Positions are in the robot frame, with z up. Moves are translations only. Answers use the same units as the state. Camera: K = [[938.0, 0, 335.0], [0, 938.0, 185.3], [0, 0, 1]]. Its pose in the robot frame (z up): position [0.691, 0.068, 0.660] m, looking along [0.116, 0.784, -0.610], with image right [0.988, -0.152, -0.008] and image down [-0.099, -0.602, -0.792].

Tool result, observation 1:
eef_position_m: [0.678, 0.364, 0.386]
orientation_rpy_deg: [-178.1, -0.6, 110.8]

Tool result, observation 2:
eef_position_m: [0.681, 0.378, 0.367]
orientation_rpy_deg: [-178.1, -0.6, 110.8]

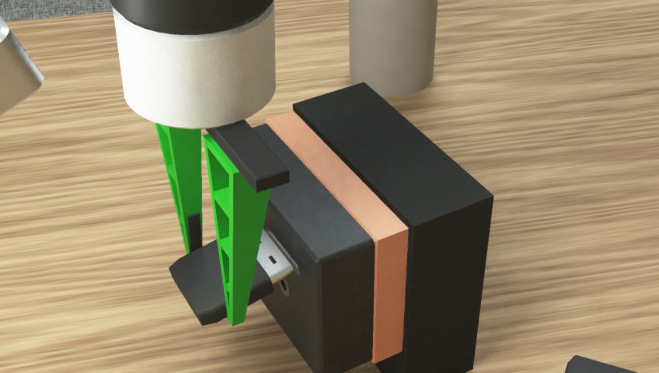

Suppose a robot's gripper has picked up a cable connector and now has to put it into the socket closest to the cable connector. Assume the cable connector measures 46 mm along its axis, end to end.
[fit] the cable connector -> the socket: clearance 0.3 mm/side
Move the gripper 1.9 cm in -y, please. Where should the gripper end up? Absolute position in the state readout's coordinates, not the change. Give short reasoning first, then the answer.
Now at [0.681, 0.378, 0.367]
Move by [0.000, -0.019, 0.000]
x: 0.681 + 0.000 = 0.681
y: 0.378 - 0.019 = 0.359
z: 0.367 + 0.000 = 0.367
Answer: [0.681, 0.359, 0.367]
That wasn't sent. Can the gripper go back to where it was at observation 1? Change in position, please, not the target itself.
[-0.003, -0.014, 0.019]
